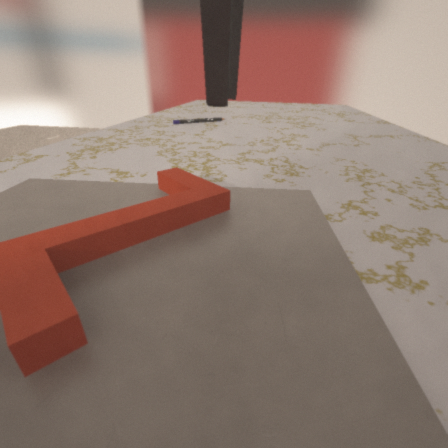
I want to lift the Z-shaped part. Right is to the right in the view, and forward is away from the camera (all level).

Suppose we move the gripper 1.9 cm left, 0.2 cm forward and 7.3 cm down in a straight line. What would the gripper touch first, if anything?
The Z-shaped part
